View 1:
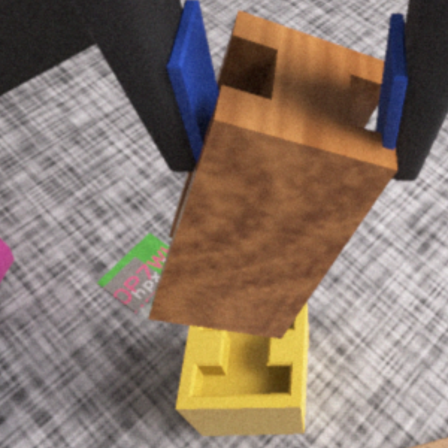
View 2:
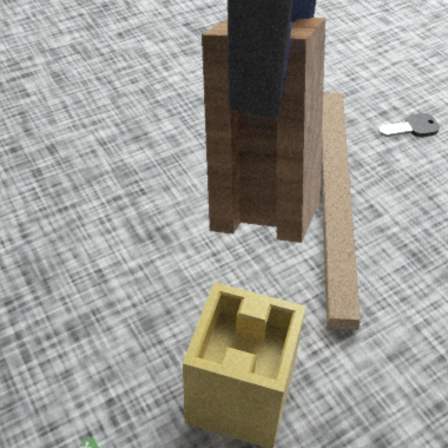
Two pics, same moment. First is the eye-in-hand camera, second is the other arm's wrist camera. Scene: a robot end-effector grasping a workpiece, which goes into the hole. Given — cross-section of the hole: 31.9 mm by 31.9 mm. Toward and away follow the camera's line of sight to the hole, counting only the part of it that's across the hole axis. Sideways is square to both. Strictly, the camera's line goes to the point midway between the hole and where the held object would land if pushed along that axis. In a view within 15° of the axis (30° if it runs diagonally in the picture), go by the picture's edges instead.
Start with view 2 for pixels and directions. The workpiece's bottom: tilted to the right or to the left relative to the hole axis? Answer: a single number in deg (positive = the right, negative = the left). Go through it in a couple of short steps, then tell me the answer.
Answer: Bottom at (266, 215)
30 mm back along its center line: (266, 132)
If it were straight, that would be at (273, 151)
The difference has a component of 8.6 px to the left
At about 3.19 px/mm, that's 8.6 / 3.19 = 2.7 mm
Its back end leans asin(2.7 / 30) = 5° that way, so its bottom points to the right
Answer: +5

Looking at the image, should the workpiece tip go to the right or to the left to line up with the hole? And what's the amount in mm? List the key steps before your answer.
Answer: Bottom at (266, 215), hole at (246, 333)
Gap along the axis ≈ 70.9 mm
Pushed straight in, it lands at (255, 329)
Its miss has a component of 8.2 px to the right
Scale that way ≈ 2.44 px/mm
Offset = 8.2 / 2.44 = 3.4 mm
Answer: Left, 3.4 mm

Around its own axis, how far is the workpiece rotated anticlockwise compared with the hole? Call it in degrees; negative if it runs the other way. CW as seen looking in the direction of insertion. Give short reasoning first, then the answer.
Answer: Across its bottom, its midline runs from (223, 210) to (311, 221)
Matched to the hole, that would run from (223, 211) to (311, 220)
So it's rolled about 1° clockwise
Answer: -1

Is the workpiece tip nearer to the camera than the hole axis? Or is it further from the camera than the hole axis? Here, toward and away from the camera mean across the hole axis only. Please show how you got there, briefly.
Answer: View 2: bottom at (266, 215), hole at (246, 333)
View 1: bottom at (226, 273), hole at (245, 346)
Let g be the gap along the axis, d the offset away from view 2's camera, and s the offset to the right in view 2
s ≈ 3.4 mm
In view 2 it looks 39.3 mm out along the axis: 0.53 g + 0.85 d - 0.01 s = 39.3
In view 1 it looks 1.4 mm across the axis (right is positive): 0.97 d - 0.24 s = 1.4
Solving: g = 70.6 mm, d = 2.3 mm
Answer: Further

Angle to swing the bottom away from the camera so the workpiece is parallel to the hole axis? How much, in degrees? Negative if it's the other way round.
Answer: +21

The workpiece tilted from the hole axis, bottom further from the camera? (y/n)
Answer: No
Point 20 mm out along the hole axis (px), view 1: (239, 328)
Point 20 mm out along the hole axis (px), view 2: (248, 305)
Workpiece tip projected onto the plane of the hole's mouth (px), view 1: (253, 354)
